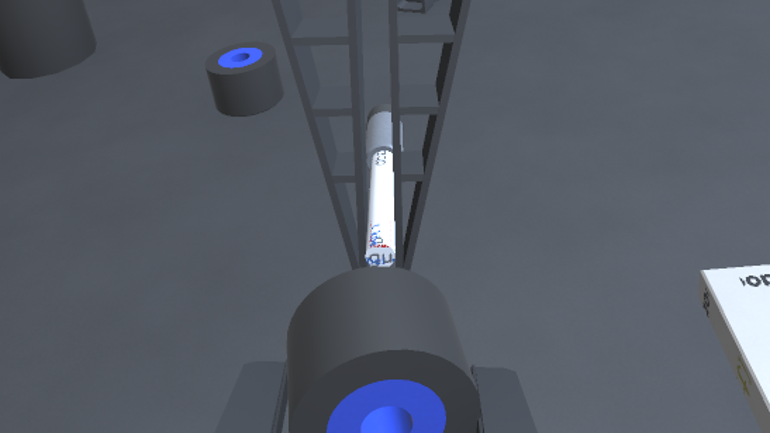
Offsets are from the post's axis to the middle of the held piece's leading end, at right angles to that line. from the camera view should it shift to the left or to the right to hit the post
to the right
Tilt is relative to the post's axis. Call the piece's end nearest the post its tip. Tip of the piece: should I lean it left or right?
Right.
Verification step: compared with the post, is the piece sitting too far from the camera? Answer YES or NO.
YES
